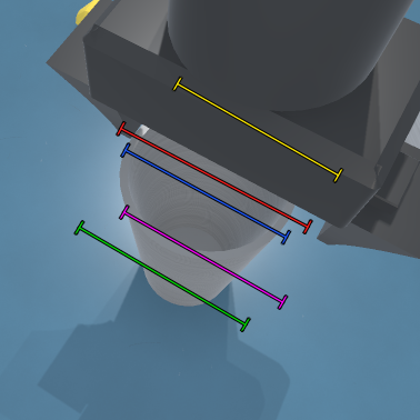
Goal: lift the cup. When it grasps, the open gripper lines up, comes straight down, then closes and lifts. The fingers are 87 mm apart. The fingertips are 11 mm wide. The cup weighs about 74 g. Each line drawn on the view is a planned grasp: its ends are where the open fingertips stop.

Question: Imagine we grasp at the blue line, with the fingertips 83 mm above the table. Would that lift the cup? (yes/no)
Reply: yes
